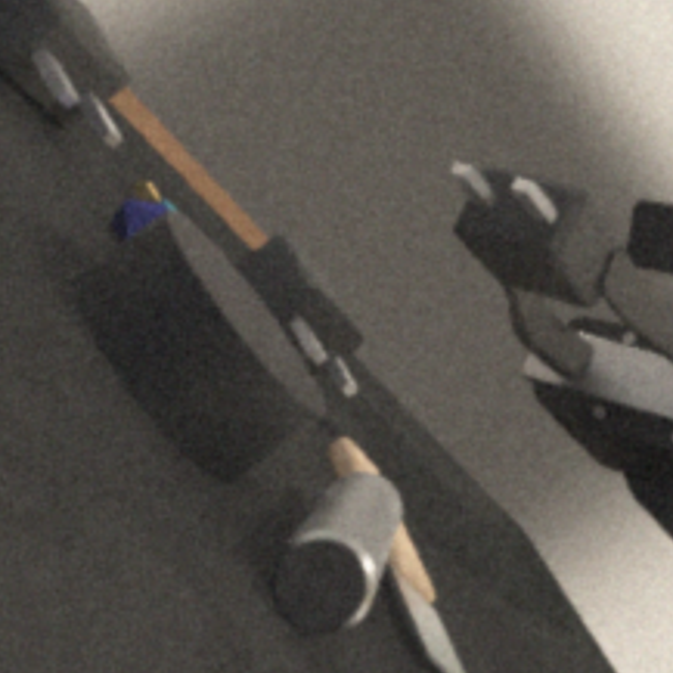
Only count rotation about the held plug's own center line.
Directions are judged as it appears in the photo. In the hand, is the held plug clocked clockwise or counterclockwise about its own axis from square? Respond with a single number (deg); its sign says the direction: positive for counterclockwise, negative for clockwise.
-2

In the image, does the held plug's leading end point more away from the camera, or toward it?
Toward
